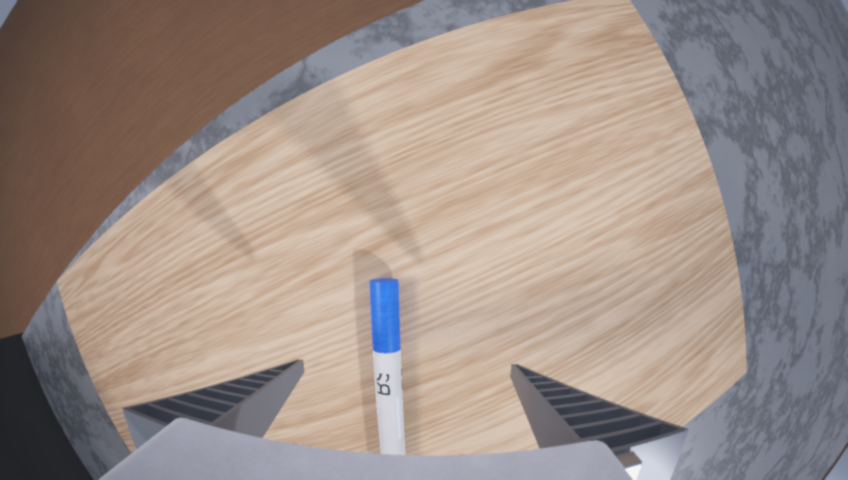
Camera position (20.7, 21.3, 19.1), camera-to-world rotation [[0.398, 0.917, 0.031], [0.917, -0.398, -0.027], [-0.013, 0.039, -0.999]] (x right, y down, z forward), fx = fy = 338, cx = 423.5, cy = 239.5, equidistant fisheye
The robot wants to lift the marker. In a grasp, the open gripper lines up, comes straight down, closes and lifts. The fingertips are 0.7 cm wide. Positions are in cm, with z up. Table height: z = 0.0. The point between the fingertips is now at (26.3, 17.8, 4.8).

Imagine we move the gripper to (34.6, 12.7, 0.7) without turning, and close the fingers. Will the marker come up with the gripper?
Yes

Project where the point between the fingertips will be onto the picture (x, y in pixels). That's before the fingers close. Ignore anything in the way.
(392, 469)

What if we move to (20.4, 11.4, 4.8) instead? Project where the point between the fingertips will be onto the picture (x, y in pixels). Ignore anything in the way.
(238, 304)

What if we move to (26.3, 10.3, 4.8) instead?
(275, 413)

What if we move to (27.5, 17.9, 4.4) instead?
(418, 389)
